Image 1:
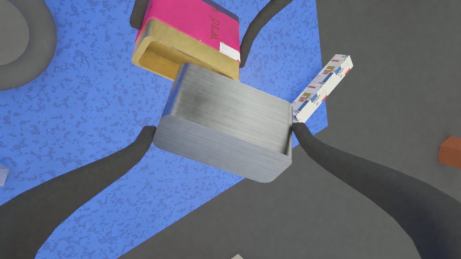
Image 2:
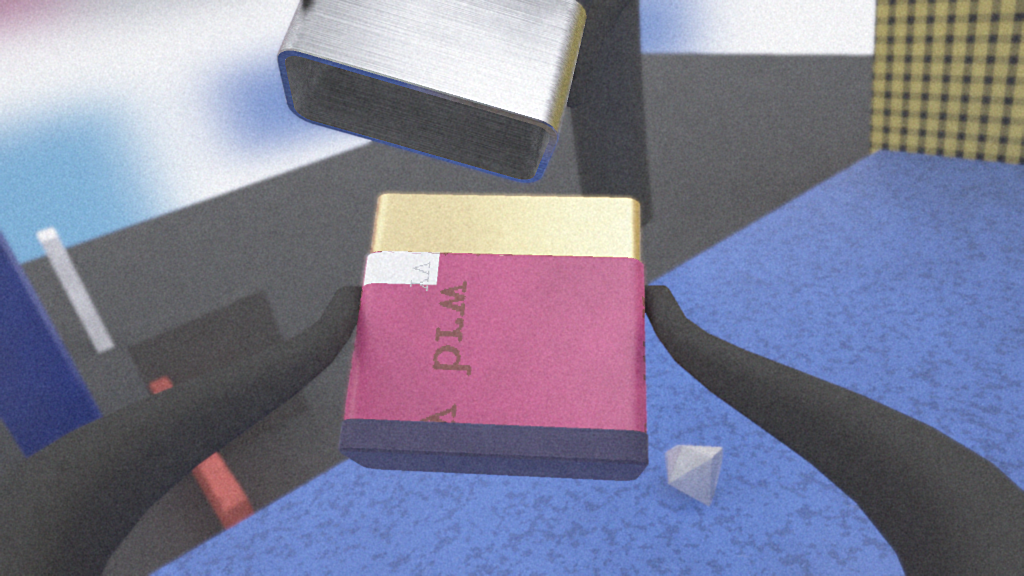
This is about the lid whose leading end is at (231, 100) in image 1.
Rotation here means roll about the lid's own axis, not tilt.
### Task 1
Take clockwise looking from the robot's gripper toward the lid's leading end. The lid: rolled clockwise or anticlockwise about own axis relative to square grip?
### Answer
Clockwise
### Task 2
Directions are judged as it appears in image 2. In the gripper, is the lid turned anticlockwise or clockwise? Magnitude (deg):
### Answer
Anticlockwise, 22°
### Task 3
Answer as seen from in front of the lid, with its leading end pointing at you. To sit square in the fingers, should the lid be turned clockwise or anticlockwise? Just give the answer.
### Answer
Clockwise
